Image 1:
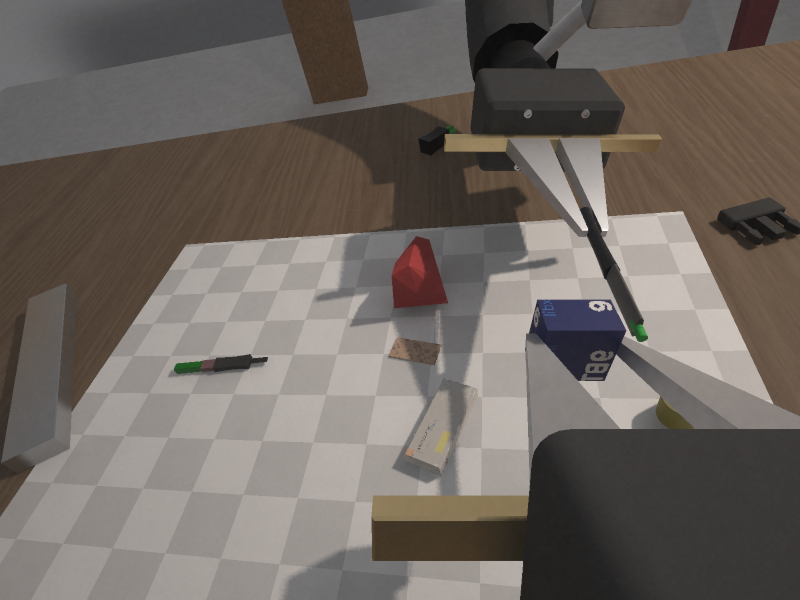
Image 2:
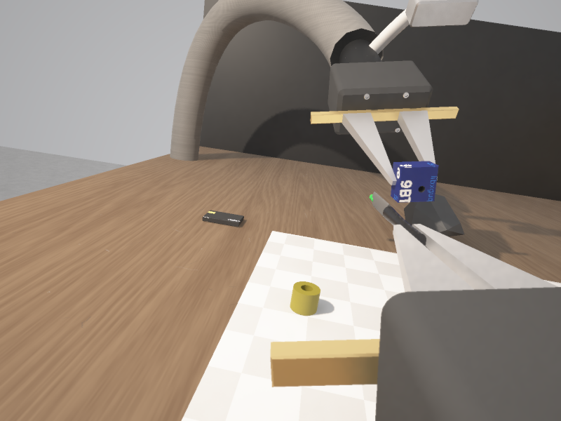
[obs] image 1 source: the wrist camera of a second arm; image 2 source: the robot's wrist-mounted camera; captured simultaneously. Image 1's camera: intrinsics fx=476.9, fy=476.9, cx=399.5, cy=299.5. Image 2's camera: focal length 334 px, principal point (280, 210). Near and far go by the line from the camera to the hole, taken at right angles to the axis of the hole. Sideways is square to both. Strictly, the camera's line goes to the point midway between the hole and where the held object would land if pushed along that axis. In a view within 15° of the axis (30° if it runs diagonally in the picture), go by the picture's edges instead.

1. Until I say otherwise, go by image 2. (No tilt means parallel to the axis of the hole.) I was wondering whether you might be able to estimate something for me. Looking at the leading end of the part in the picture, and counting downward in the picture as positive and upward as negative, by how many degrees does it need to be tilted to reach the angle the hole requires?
-3°
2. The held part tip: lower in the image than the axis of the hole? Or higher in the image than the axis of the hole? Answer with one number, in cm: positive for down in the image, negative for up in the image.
+0.56
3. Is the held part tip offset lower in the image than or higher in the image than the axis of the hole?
lower
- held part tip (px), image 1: (642, 338)
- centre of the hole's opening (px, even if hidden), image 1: (555, 331)
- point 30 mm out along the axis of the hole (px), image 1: (538, 280)
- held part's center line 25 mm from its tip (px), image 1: (621, 293)
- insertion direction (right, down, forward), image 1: [0.00, 0.66, -0.75]
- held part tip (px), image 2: (372, 197)
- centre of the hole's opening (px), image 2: (421, 189)
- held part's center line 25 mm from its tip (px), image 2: (382, 207)
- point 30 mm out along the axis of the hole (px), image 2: (441, 203)
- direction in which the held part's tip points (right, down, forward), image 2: [0.00, -0.29, 0.96]
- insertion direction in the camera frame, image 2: [0.00, -0.34, 0.94]
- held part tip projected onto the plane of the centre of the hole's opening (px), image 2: (372, 196)
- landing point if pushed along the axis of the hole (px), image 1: (642, 339)
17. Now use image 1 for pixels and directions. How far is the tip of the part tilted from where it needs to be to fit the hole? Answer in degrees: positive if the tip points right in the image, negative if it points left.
-2°
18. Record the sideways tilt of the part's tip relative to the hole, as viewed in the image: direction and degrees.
Left, 2°
